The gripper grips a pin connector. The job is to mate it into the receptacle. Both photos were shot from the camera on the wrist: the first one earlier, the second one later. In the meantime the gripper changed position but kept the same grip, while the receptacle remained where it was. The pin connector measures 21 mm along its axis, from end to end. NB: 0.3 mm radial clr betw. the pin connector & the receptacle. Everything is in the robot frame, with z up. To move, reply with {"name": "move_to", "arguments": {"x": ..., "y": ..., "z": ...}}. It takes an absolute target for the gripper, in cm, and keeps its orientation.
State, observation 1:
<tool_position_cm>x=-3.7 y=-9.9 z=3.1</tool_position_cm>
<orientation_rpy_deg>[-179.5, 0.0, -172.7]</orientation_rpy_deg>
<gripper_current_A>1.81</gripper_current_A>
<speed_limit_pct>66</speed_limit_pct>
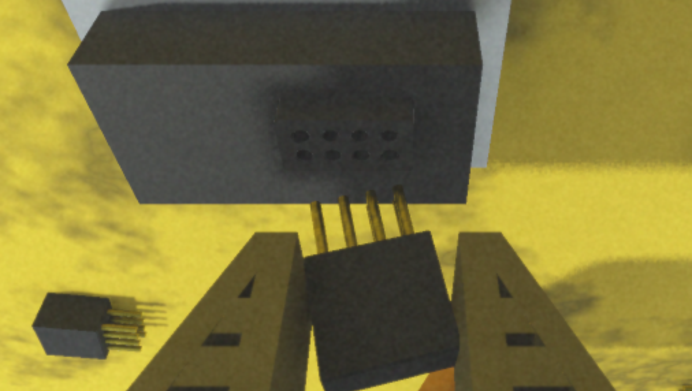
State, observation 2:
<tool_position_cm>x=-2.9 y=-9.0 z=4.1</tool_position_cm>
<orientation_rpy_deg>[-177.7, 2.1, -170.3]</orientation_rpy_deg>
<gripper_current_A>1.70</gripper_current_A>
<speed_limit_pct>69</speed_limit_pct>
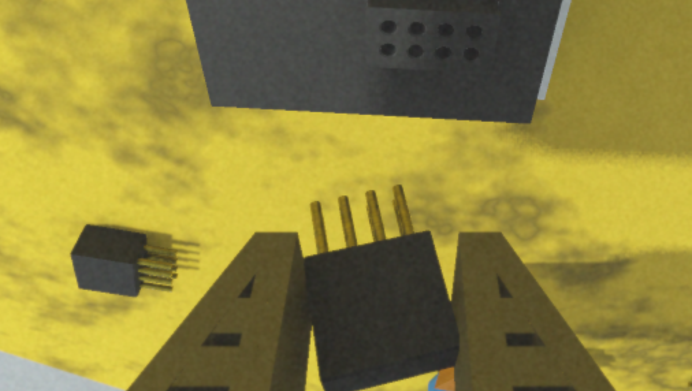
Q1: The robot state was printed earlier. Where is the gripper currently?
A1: x=-2.9 y=-9.0 z=4.1
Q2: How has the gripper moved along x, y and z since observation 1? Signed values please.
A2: x=0.8 y=0.9 z=1.0
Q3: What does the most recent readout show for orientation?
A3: [-177.7, 2.1, -170.3]
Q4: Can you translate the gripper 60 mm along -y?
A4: {"name": "move_to", "arguments": {"x": -2.9, "y": -15.0, "z": 4.1}}
